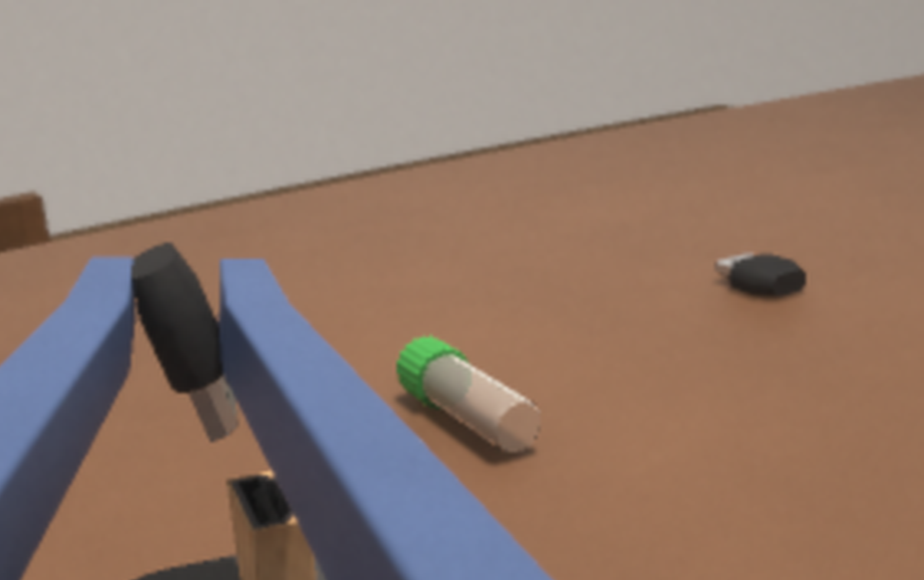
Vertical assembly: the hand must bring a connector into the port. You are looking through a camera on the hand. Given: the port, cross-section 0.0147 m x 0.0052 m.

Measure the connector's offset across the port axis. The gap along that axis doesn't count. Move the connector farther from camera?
No
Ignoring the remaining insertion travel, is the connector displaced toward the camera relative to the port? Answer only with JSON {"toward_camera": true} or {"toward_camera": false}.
{"toward_camera": false}
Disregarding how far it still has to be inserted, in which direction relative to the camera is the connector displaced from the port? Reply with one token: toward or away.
away
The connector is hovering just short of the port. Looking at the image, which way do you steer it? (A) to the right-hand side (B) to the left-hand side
A
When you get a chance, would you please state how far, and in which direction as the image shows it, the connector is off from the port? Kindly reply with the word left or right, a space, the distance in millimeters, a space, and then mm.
left 4.5 mm
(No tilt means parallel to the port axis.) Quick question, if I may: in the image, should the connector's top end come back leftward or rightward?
It should come back 15° rightward.
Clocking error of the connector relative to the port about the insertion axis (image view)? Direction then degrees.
CW 9 deg
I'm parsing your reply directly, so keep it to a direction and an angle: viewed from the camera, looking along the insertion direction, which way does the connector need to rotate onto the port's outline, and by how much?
counterclockwise 9°
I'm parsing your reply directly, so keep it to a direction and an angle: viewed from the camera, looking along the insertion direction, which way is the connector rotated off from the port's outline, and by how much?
clockwise 9°
